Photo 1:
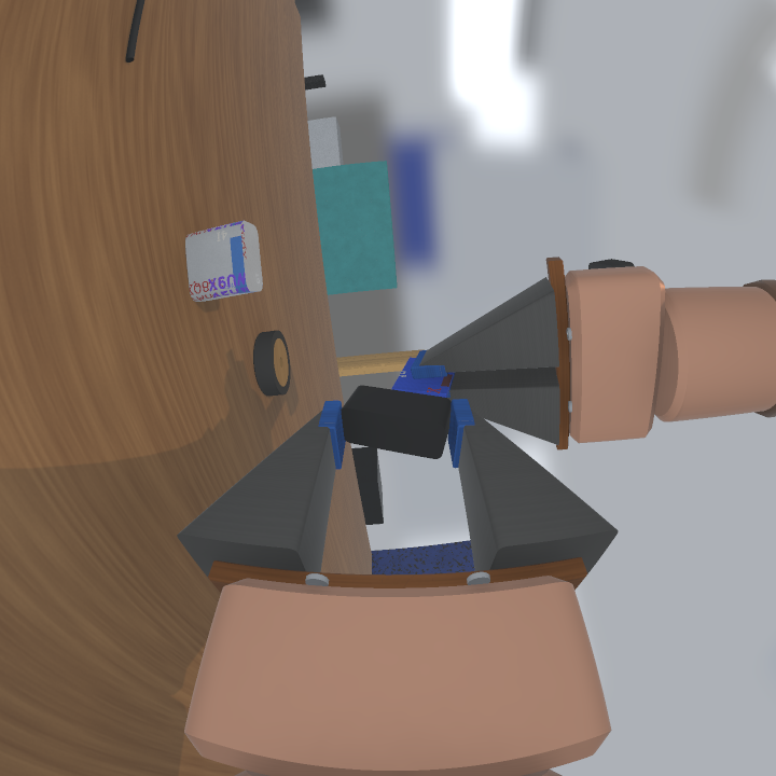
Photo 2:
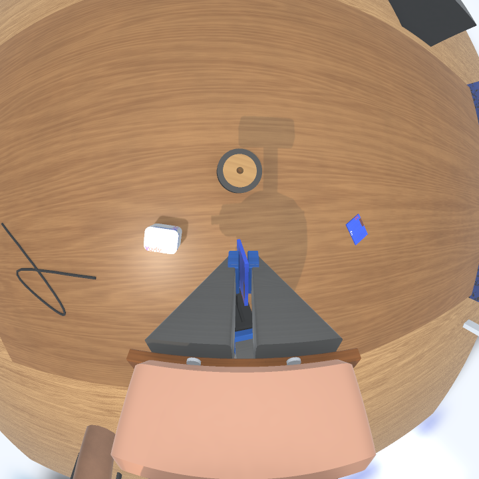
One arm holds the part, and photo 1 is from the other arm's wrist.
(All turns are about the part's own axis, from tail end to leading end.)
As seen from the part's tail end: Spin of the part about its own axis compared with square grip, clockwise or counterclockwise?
Counterclockwise
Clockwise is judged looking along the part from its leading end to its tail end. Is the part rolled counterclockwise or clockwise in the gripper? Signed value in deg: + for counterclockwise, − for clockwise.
-11
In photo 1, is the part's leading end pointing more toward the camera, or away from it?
Toward
